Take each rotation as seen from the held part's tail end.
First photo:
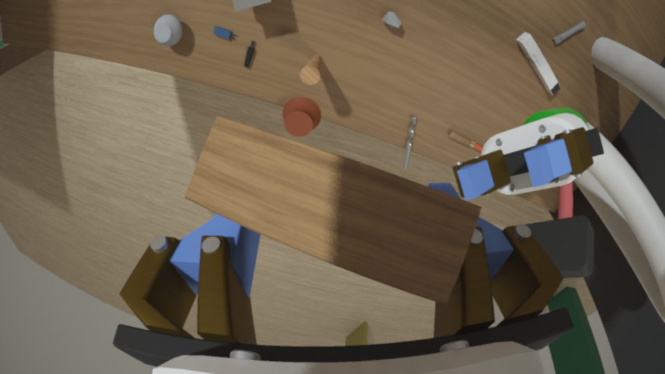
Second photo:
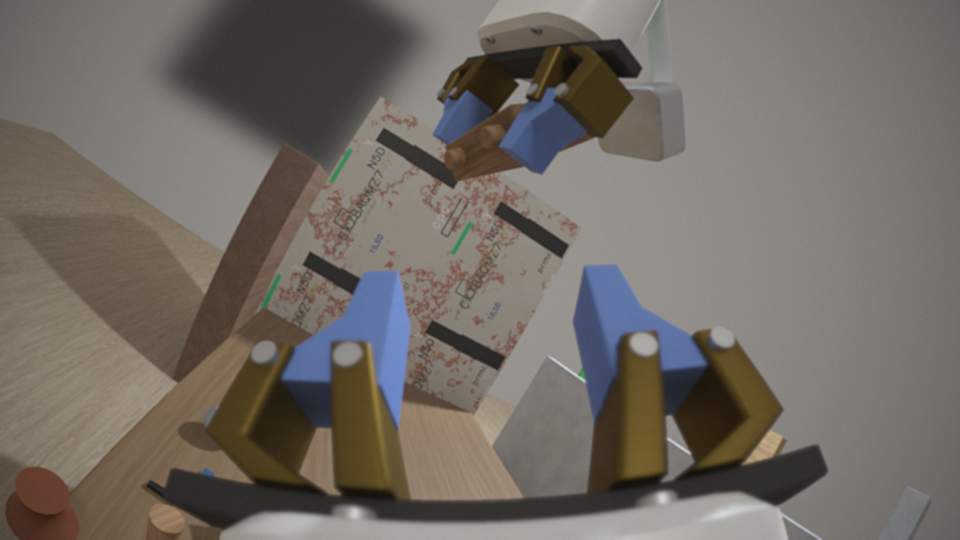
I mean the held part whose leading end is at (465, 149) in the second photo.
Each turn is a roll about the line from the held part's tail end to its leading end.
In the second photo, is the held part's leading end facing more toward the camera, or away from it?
Toward

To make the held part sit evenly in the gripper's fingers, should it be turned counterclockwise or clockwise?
Counterclockwise
